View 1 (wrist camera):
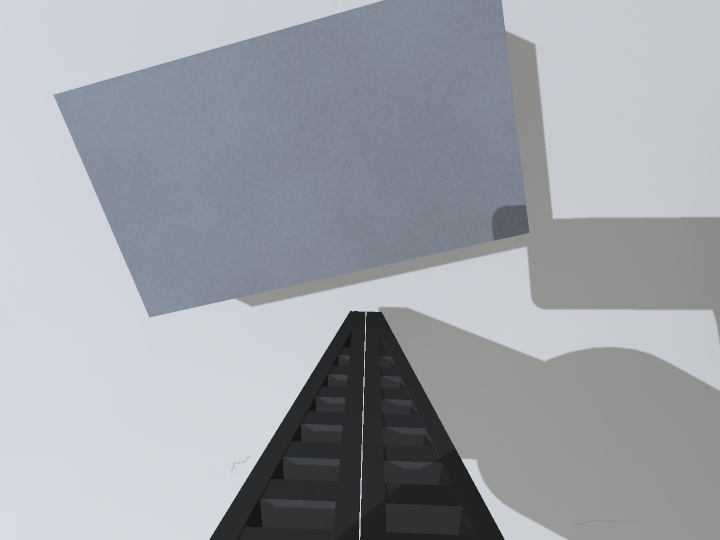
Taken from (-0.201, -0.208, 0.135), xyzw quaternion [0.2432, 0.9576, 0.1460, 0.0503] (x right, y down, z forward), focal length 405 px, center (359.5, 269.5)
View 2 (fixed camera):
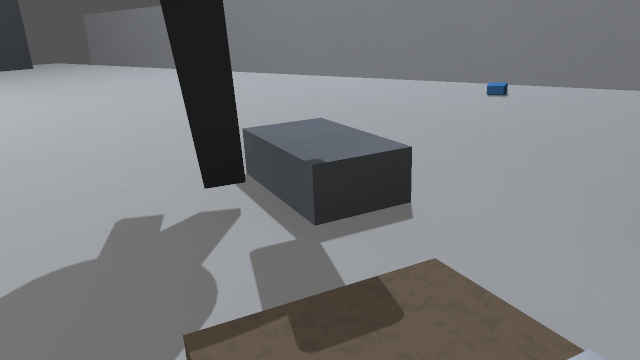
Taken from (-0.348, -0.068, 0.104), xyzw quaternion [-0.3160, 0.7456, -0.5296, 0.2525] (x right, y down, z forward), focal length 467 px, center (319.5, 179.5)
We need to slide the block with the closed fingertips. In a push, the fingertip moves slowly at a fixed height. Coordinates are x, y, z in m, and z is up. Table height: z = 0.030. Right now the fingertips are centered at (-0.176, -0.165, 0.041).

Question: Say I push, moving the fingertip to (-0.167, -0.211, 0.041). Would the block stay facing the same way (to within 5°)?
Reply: No
